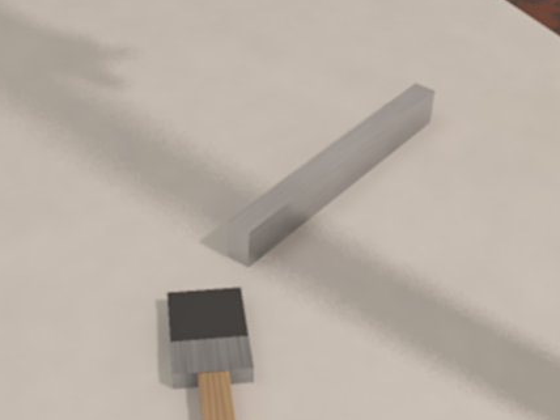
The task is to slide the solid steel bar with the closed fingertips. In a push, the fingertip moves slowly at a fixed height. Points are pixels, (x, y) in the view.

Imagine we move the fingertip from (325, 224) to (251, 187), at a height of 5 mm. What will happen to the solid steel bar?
It slides, and turns clockwise by about 25° (seen from above).
